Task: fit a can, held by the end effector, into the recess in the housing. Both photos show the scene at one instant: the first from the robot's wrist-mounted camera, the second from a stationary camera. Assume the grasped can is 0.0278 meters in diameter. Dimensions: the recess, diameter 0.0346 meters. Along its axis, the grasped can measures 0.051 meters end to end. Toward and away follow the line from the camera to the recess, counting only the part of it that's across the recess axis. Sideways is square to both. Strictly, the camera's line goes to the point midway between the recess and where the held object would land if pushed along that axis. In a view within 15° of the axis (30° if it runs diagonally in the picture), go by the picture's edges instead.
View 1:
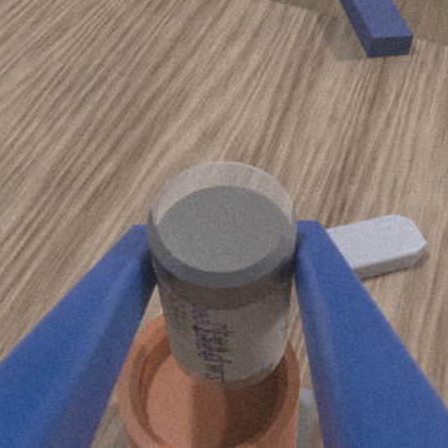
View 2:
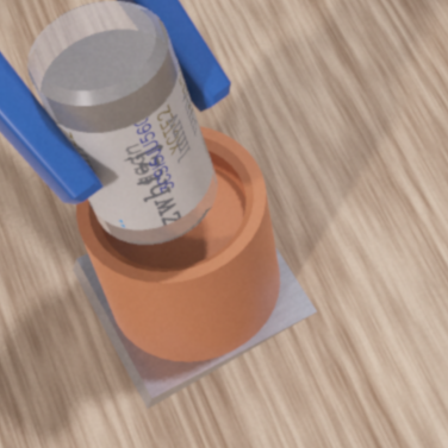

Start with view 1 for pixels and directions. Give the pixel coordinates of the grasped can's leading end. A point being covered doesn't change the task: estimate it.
[228, 335]
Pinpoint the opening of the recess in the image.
[208, 377]
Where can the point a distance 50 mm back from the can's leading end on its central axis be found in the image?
[222, 218]
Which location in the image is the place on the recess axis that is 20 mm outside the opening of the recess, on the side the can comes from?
[203, 333]
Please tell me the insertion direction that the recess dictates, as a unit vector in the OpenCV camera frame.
[0.01, 0.75, 0.67]
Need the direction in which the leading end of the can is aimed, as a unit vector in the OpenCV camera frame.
[-0.01, 0.67, 0.74]
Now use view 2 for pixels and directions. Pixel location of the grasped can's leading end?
[158, 198]
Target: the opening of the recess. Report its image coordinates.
[171, 200]
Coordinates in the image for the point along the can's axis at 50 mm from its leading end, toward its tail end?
[97, 49]
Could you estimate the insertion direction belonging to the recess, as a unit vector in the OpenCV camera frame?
[-0.03, 0.54, 0.84]
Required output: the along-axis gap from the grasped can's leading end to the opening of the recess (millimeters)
12 mm
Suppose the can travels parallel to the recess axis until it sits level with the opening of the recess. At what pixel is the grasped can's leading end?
[166, 225]
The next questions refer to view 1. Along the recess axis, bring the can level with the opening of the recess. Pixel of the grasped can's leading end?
[230, 360]
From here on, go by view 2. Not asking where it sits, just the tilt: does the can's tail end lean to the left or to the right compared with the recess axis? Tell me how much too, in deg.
Left, 4 degrees
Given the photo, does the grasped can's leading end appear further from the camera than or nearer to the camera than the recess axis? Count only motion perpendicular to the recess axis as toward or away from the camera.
Nearer
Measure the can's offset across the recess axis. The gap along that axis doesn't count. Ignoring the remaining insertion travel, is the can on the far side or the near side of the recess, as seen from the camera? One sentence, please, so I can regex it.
It is on the near side.
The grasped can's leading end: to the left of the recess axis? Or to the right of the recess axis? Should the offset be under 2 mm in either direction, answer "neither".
Left
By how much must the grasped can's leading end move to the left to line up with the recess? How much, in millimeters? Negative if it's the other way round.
-3
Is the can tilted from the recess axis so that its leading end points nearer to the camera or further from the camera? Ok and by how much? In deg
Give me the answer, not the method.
Nearer, 5 degrees
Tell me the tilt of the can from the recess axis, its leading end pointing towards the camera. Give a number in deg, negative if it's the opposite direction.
+5
